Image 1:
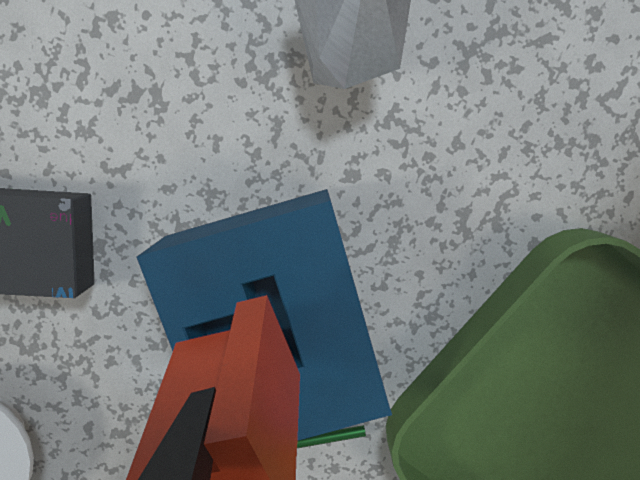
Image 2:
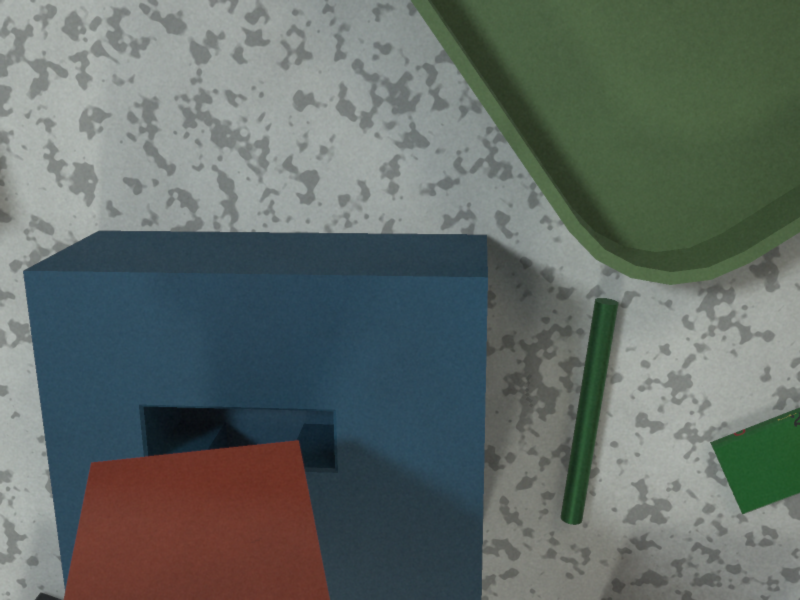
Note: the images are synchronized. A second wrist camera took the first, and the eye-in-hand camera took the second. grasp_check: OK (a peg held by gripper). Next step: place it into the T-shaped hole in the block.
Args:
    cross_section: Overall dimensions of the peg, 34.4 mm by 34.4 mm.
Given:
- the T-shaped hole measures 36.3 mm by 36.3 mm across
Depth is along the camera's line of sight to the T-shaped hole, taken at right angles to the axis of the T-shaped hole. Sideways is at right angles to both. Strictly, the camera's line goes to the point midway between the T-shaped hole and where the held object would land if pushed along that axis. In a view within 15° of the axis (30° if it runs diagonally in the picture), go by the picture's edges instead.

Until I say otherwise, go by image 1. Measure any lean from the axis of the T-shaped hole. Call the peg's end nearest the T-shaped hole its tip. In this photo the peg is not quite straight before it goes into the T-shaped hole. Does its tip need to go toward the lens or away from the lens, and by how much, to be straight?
Away from the lens, 17°
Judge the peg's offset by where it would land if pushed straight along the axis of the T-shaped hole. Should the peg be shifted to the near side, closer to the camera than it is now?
No
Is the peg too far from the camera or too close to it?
Too close to the camera, by 2.7 mm.
